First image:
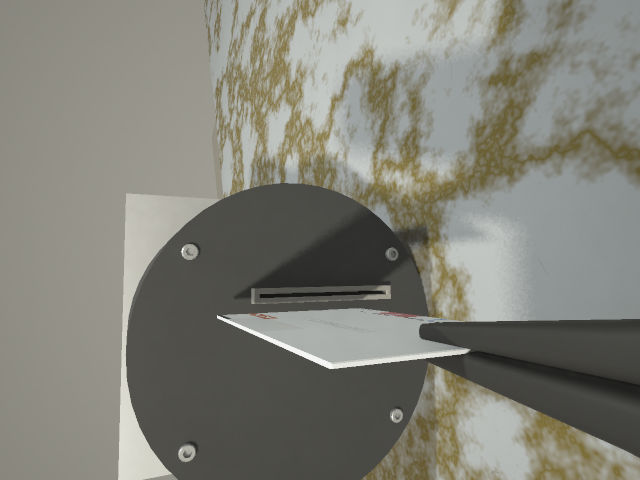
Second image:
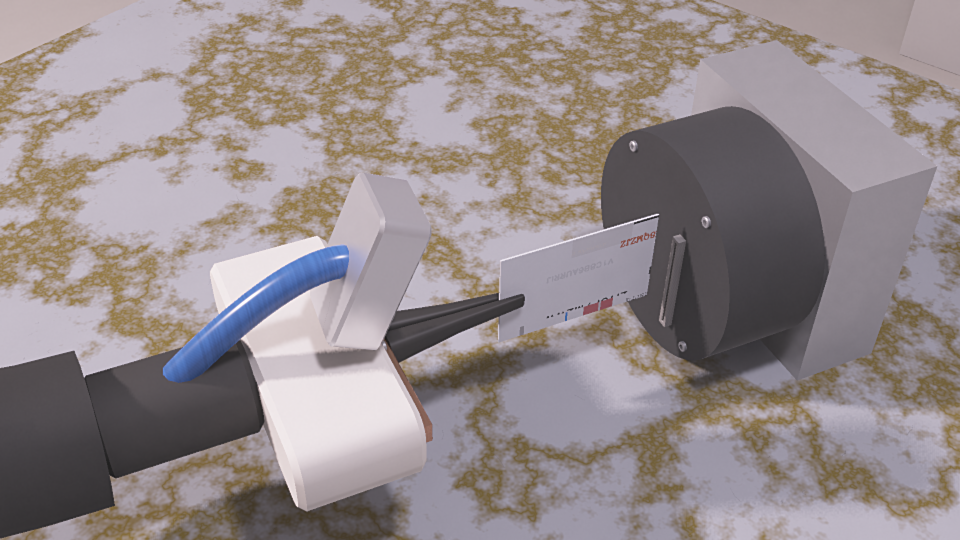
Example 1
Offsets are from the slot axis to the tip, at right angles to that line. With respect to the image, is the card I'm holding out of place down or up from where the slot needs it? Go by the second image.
up

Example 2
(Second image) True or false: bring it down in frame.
True

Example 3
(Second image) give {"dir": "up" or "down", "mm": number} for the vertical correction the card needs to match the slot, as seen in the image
{"dir": "down", "mm": 16.0}

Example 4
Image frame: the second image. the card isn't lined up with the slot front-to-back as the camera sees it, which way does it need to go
back, away from the camera
